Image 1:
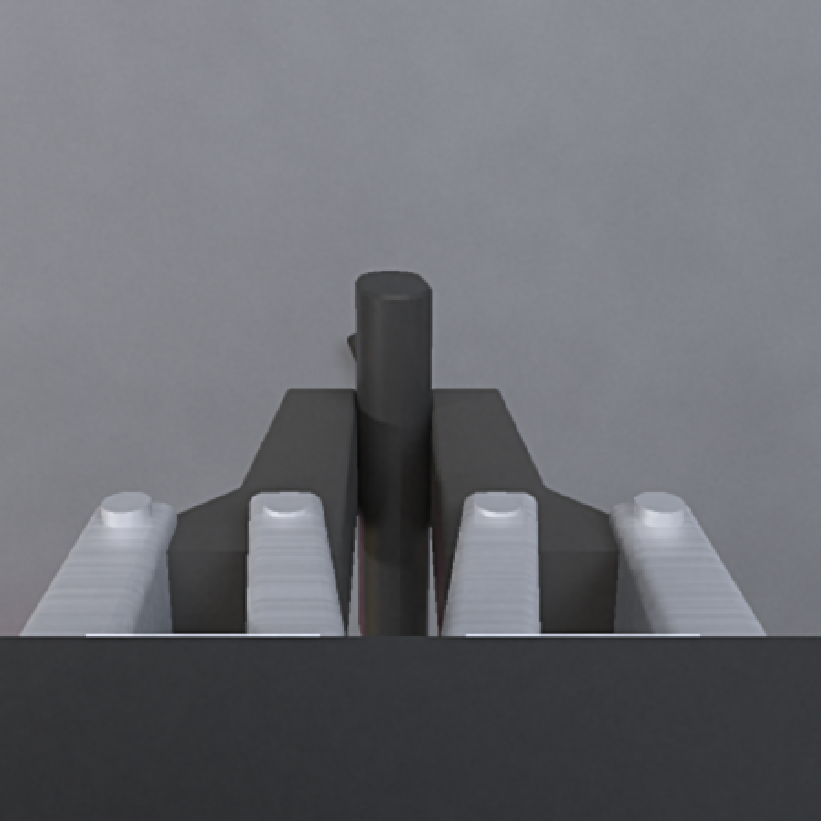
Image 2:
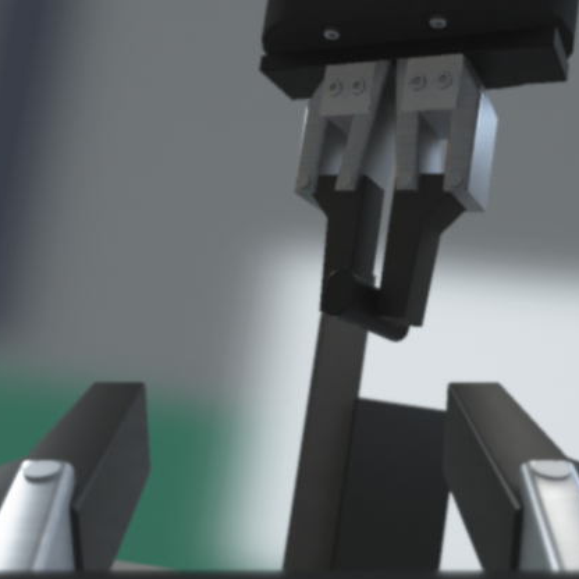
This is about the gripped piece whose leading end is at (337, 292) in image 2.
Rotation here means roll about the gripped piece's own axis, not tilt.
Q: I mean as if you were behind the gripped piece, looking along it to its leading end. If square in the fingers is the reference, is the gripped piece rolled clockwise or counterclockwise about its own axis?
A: Counterclockwise

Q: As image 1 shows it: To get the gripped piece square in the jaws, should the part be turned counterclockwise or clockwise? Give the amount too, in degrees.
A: 9° clockwise

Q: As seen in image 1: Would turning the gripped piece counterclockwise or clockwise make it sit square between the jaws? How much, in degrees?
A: 9° clockwise

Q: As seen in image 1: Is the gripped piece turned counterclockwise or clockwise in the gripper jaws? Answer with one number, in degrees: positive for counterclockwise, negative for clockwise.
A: +9
